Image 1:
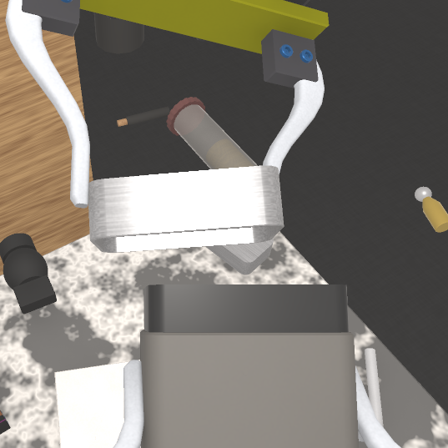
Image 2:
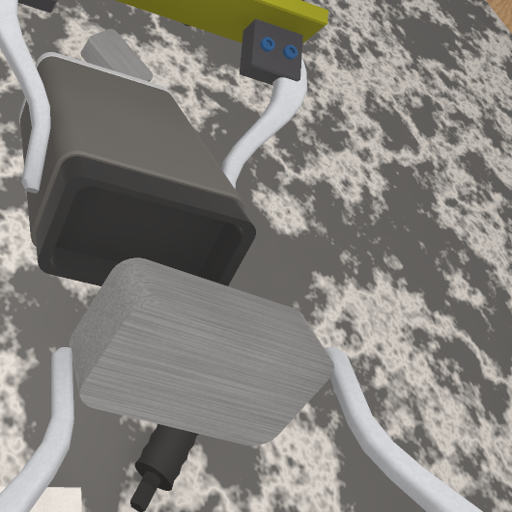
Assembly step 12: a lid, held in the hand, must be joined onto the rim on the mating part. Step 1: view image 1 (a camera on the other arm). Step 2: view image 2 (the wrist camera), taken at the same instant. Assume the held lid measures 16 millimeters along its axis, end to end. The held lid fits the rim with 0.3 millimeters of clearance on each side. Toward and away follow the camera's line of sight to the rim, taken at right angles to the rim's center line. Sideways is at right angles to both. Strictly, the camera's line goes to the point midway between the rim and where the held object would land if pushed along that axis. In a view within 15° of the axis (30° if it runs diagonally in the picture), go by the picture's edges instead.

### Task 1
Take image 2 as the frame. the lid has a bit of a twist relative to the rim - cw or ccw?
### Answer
cw
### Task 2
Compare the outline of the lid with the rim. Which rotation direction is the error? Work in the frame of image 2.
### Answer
Clockwise
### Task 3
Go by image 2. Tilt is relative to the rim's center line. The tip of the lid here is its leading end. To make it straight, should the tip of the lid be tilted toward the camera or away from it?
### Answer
The tip should be tilted 4° away from the camera.
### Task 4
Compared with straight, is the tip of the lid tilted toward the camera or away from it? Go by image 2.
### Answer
The tip is tilted 4° toward the camera.
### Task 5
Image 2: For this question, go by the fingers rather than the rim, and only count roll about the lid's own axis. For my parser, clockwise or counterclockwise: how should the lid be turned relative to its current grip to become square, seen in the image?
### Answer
counterclockwise
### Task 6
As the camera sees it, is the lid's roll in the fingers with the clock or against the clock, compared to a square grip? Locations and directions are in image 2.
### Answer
with the clock
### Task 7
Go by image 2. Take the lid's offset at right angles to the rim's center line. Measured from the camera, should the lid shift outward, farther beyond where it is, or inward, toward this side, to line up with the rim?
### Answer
Inward
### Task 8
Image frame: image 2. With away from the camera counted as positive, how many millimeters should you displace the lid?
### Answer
-17.0 mm
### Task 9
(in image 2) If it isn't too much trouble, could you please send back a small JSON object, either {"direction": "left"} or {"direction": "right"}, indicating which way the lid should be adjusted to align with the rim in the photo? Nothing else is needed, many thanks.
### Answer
{"direction": "left"}
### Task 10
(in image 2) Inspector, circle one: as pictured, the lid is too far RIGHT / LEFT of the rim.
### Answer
Right
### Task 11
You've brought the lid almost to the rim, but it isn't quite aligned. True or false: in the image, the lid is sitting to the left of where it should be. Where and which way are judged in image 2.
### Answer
False
